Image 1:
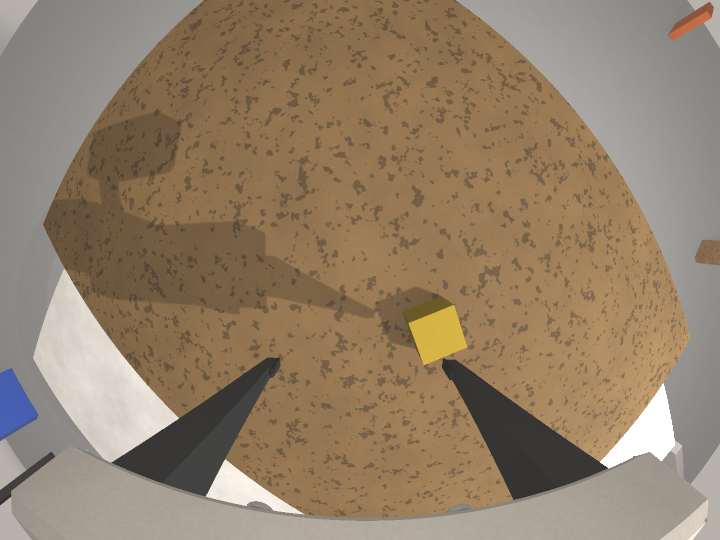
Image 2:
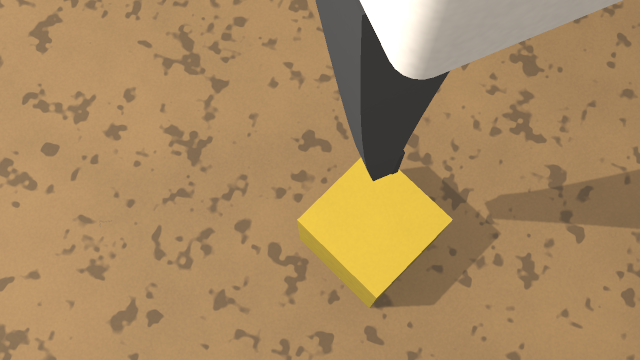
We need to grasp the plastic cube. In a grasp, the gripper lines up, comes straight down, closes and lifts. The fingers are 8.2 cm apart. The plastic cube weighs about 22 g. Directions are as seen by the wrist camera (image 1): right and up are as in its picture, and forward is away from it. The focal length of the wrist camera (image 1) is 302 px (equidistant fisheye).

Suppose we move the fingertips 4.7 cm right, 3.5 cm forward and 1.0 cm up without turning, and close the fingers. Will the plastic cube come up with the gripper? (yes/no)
yes
